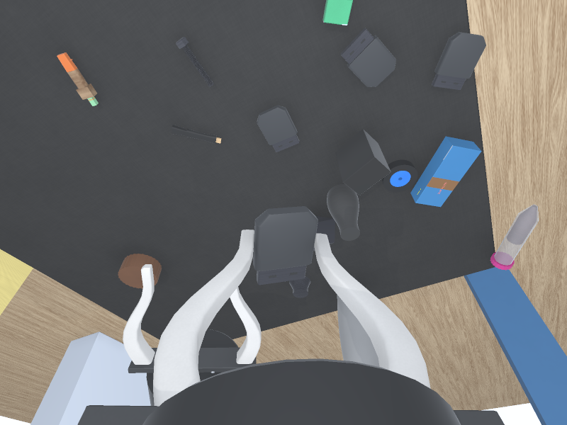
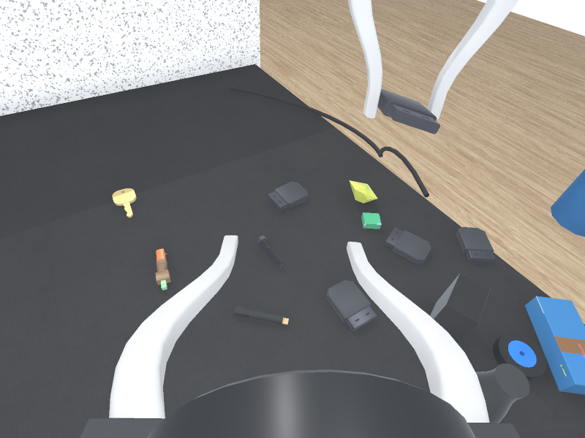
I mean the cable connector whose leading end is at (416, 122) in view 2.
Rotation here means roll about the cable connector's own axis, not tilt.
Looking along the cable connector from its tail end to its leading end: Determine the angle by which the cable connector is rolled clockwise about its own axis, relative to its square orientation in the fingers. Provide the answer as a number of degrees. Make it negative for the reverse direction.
-15
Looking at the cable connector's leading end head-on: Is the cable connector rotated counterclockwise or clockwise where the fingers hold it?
clockwise
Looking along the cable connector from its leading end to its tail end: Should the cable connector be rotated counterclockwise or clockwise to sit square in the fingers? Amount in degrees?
counterclockwise, 15°
